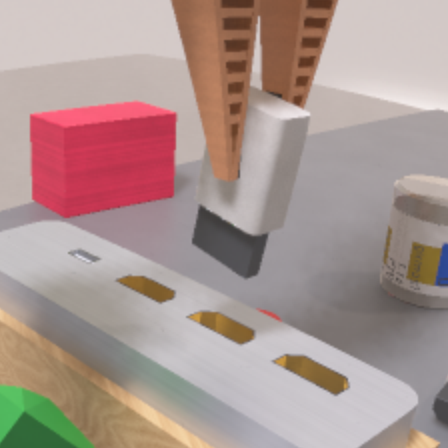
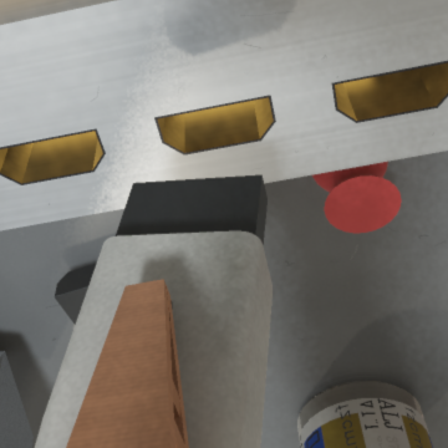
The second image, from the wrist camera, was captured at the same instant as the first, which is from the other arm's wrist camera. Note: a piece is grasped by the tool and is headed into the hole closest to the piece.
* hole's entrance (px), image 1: (224, 325)
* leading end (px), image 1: (228, 257)
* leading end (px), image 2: (202, 198)
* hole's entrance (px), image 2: (217, 127)
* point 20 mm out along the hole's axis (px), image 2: (222, 190)
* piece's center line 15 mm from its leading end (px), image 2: (188, 263)
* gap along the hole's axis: 26 mm
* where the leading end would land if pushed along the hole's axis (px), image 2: (198, 113)
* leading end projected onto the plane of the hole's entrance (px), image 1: (221, 333)
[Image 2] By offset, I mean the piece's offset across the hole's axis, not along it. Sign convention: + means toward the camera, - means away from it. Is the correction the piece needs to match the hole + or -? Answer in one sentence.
The correction is -.
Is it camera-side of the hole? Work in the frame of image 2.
Yes.
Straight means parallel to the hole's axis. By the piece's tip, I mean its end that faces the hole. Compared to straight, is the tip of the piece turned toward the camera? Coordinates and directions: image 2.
Yes
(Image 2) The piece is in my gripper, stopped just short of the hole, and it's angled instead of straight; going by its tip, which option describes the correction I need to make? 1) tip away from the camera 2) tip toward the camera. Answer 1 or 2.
1
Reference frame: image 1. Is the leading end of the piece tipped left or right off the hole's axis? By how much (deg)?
8° left
